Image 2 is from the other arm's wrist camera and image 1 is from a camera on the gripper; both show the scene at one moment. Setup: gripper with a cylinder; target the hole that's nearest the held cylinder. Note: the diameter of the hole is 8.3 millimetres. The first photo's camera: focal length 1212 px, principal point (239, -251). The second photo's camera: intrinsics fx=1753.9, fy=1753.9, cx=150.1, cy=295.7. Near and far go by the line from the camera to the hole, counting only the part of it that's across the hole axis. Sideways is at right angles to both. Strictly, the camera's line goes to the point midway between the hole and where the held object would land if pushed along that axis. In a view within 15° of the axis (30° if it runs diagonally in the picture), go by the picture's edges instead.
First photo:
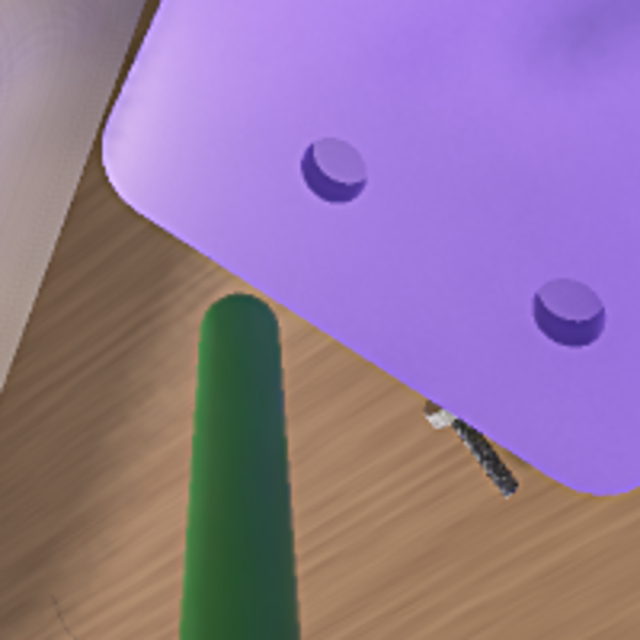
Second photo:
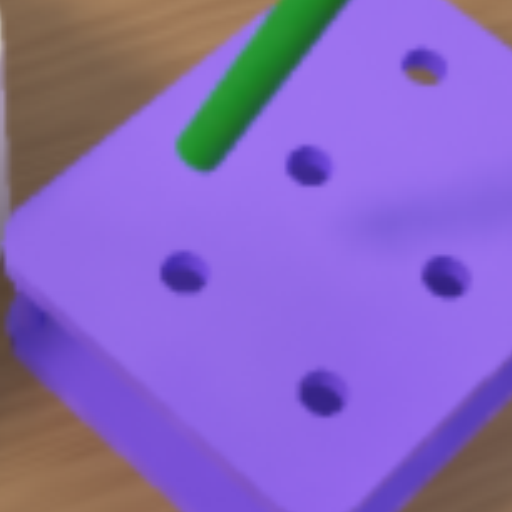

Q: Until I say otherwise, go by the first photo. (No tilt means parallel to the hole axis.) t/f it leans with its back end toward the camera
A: true

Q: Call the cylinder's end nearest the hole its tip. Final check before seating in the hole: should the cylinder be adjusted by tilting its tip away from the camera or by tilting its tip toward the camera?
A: It should be adjusted by tilting its tip 15° toward the camera.

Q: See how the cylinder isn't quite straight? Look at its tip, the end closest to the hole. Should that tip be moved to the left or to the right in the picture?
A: Right

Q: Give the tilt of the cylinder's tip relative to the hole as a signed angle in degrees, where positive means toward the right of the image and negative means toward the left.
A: -13°

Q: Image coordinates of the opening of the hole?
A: (333, 170)

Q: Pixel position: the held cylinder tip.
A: (239, 333)

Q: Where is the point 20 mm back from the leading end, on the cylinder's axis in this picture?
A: (239, 456)

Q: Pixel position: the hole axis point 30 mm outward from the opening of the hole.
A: (258, 303)

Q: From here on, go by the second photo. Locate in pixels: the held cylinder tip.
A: (199, 151)

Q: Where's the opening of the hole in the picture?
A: (185, 273)

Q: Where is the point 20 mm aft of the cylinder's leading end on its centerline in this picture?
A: (256, 75)

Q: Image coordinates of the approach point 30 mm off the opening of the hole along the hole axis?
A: (196, 172)

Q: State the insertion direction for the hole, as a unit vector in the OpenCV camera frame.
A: [-0.04, 0.50, 0.87]

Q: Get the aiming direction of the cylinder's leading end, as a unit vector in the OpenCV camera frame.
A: [-0.38, 0.46, 0.80]

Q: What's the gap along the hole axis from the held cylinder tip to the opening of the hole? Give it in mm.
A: 35.4 mm

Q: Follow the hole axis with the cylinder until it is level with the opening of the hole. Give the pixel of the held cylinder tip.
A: (185, 272)

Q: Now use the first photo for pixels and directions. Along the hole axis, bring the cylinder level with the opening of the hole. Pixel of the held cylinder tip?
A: (333, 169)

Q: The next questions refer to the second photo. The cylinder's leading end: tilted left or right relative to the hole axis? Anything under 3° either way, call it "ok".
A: left

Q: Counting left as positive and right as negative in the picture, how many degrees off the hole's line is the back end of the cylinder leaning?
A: -20°
